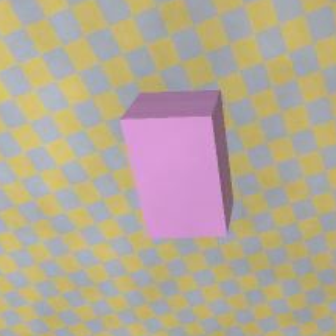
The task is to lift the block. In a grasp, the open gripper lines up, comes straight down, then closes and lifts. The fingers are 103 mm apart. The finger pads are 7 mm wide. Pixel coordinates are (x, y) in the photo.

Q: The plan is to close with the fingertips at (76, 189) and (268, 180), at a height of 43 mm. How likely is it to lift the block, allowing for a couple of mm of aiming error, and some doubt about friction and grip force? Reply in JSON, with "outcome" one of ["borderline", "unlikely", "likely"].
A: {"outcome": "borderline"}
